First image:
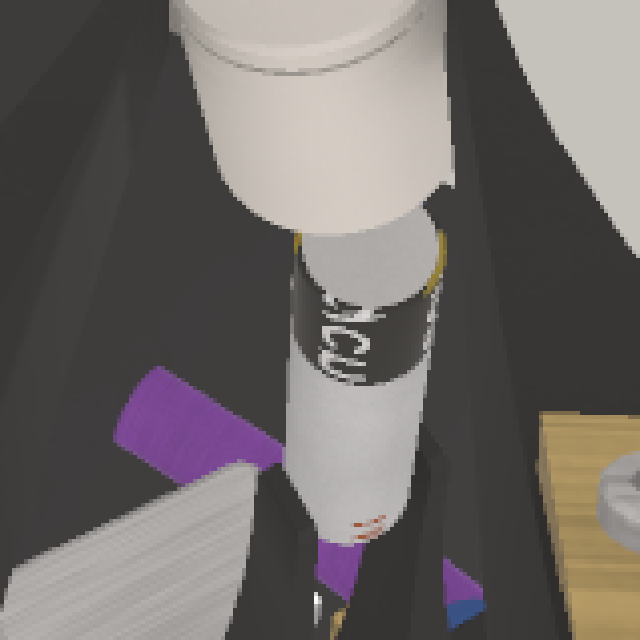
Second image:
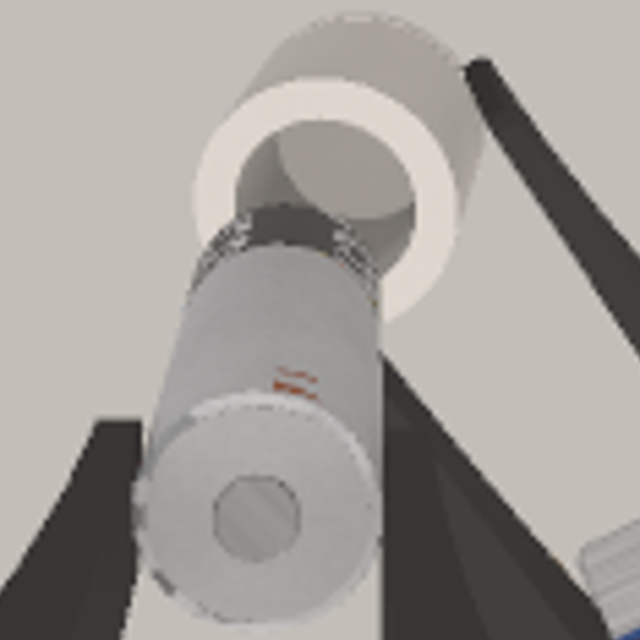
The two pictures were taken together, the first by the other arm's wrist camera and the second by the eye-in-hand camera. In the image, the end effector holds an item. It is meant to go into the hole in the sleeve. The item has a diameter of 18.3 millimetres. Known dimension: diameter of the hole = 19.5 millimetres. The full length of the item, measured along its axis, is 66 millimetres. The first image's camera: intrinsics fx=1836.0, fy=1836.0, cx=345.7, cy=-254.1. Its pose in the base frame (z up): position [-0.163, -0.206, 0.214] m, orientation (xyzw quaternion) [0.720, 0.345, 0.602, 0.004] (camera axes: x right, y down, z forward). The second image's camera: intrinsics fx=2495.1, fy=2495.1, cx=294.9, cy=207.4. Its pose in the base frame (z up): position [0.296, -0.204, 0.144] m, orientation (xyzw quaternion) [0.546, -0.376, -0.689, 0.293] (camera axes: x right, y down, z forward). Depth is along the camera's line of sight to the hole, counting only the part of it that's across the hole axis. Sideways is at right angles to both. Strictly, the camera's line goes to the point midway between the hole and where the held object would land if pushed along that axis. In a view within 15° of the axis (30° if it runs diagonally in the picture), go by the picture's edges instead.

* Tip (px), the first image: (370, 244)
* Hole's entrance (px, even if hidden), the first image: (338, 125)
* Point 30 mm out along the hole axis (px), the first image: (366, 266)
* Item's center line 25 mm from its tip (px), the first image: (359, 346)
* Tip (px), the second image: (286, 294)
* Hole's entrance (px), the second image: (324, 207)
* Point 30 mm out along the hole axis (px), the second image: (277, 301)
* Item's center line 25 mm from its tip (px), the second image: (277, 364)
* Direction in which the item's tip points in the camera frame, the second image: [0.03, -0.21, 0.98]
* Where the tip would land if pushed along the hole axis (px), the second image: (321, 224)
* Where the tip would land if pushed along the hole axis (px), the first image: (349, 135)
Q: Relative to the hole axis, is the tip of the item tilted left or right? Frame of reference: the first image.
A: Right
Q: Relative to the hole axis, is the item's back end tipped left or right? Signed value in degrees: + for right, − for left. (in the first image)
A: -9
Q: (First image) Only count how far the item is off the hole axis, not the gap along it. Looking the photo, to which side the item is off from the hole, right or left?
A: Right
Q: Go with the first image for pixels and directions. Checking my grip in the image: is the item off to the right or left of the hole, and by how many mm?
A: Right, 1.0 mm
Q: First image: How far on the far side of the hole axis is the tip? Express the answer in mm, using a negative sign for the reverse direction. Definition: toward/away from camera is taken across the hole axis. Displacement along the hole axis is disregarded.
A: -1.6
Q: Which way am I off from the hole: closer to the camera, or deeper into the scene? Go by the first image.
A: Closer to the camera.
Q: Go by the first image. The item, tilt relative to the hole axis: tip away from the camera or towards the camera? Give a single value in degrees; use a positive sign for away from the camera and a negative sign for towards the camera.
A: -2
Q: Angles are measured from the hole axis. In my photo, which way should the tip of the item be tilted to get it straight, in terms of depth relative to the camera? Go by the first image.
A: Away from the camera
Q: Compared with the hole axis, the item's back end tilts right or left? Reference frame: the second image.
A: Right
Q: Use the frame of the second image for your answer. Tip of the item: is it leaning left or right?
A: Left.
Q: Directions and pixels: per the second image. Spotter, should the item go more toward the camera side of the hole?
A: Yes
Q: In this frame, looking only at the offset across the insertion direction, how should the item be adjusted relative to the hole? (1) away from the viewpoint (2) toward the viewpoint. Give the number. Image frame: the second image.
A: 2
